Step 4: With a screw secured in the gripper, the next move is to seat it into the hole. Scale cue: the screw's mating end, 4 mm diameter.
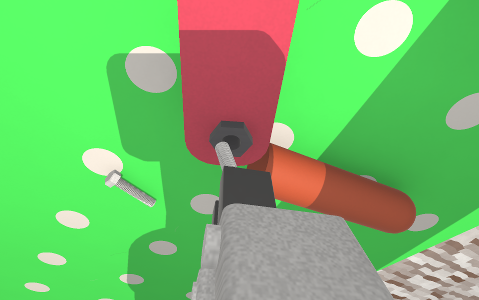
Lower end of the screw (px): (221, 146)
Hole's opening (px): (231, 142)
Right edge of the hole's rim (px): (240, 143)
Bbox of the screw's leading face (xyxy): [214, 141, 228, 152]
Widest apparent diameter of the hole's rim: 20 px
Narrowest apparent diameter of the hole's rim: 15 px
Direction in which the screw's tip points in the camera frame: [-0.28, -0.66, 0.69]
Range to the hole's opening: 8.1 cm
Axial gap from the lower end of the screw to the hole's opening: 2 mm
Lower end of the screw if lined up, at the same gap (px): (230, 148)
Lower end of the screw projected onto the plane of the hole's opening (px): (222, 141)
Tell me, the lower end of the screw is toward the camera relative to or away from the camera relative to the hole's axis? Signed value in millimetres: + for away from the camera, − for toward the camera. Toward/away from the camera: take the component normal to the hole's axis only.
0
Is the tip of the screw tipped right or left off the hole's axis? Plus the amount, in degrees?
16 degrees left
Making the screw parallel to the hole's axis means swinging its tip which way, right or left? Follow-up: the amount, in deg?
16 degrees right
